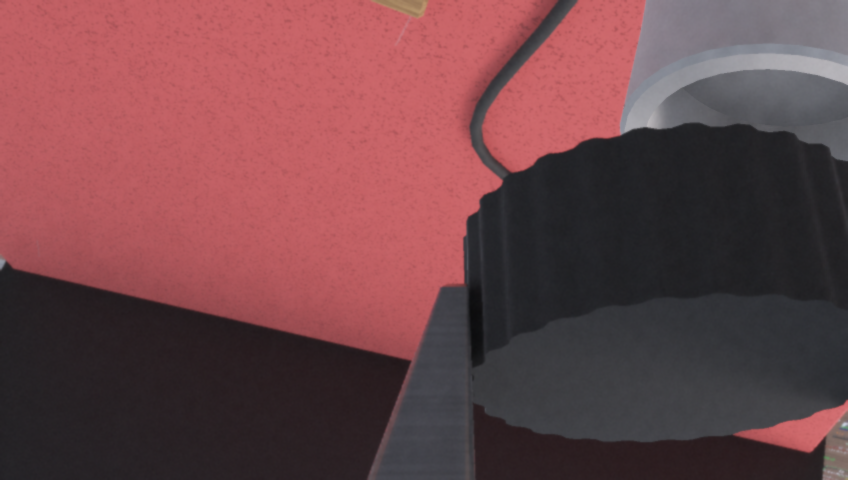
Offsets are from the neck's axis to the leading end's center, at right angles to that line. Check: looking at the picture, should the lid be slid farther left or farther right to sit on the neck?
Farther right

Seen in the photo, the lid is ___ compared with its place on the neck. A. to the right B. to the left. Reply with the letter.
B

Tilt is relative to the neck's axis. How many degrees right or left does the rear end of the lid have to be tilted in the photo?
16° left.

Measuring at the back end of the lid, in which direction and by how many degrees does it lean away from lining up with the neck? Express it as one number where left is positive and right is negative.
-16°

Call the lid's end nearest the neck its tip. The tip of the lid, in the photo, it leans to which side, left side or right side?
left

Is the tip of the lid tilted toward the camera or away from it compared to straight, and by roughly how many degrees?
Toward the camera, 3°

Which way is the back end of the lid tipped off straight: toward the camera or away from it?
The back end is tipped away from the camera.

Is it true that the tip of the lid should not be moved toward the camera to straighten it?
Yes

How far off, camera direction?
6.7 mm too close to the camera.

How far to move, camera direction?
6.7 mm away from the camera.

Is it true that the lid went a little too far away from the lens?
No
